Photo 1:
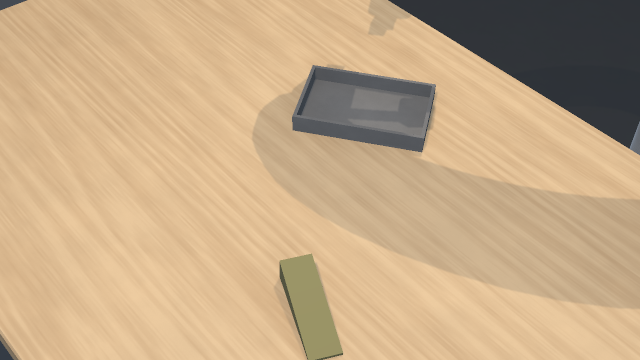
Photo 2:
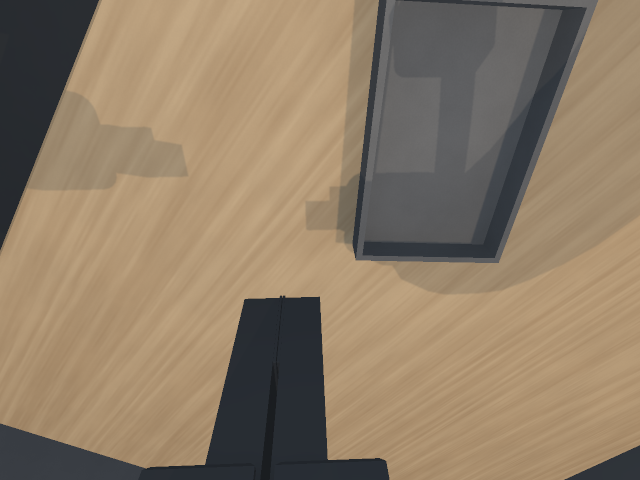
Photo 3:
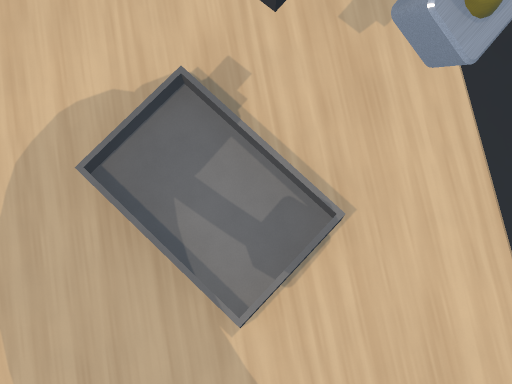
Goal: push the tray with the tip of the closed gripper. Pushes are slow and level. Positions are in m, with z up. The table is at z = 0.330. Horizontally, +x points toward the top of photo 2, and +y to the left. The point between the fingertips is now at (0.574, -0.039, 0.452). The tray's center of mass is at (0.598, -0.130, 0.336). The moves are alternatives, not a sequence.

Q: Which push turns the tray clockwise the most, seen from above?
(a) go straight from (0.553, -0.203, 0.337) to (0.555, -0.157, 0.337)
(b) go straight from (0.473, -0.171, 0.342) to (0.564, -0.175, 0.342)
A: (a)

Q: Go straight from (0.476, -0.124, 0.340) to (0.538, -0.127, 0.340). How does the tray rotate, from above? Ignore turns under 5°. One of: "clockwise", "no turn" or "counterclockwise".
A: no turn

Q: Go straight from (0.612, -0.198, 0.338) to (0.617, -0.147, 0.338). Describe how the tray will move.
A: It slides, and turns counterclockwise by about 15° (seen from above).

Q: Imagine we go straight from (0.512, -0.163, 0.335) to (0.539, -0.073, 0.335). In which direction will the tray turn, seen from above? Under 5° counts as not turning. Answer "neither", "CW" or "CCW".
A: CW

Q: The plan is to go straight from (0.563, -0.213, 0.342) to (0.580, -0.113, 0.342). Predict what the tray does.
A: It slides, and turns clockwise by about 25° (seen from above).

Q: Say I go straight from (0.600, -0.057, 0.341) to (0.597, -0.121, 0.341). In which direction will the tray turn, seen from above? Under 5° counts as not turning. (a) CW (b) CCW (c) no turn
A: c

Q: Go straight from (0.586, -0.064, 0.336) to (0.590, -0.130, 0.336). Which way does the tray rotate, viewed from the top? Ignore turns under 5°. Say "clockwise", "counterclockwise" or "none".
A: counterclockwise

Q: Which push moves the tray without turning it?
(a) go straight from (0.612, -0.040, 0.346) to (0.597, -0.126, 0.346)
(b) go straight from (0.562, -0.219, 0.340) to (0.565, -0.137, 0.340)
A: (a)

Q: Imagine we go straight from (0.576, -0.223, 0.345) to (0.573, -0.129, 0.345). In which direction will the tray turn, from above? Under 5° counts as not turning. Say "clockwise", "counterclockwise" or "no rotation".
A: clockwise

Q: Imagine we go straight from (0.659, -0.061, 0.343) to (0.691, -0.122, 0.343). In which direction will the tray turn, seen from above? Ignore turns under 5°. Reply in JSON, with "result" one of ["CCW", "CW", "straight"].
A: {"result": "CW"}
